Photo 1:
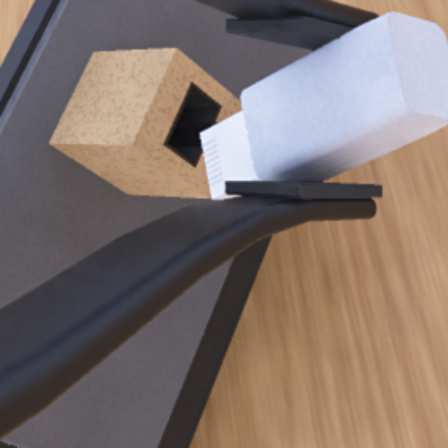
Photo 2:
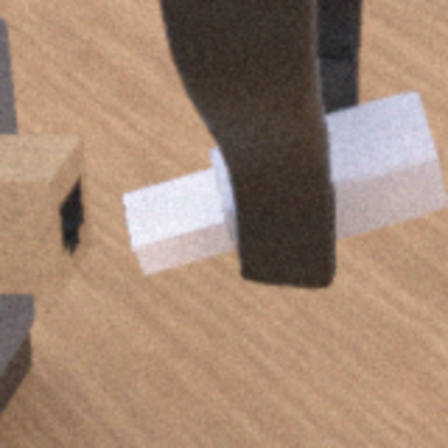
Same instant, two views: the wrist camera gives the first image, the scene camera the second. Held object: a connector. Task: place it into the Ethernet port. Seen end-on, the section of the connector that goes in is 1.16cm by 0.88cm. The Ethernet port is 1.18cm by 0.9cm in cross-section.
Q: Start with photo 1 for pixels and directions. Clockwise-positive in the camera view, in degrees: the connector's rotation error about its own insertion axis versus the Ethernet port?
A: -24.9°
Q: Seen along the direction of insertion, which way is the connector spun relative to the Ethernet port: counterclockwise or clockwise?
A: It's spun counterclockwise.
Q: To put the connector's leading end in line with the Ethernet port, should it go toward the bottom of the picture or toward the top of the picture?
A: Up
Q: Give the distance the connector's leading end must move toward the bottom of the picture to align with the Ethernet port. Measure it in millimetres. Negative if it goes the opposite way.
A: -7
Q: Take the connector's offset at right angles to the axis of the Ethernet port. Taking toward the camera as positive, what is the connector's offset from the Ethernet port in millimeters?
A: 5 mm
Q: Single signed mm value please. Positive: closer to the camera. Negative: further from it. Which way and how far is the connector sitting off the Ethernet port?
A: 5
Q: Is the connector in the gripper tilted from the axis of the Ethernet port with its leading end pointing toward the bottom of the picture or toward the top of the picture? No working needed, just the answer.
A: Down
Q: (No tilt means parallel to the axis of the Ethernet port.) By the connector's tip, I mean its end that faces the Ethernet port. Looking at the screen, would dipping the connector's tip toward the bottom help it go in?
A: No
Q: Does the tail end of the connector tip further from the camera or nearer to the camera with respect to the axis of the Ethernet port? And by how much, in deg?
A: Nearer, 3.6 degrees
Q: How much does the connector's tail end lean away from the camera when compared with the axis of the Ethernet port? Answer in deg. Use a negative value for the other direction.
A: -3.6
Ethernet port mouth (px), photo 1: (193, 125)
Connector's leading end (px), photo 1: (221, 167)
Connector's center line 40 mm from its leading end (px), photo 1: (387, 85)
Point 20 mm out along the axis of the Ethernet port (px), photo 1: (275, 125)
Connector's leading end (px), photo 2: (132, 235)
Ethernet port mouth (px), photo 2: (71, 214)
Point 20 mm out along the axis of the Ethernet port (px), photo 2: (194, 217)
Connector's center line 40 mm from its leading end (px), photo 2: (383, 162)
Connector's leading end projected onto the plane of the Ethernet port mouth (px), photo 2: (56, 233)
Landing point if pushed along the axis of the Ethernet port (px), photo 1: (172, 166)
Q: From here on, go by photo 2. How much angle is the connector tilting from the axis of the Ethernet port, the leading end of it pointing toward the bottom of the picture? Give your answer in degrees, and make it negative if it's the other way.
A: 17.5
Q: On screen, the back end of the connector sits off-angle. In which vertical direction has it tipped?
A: Up
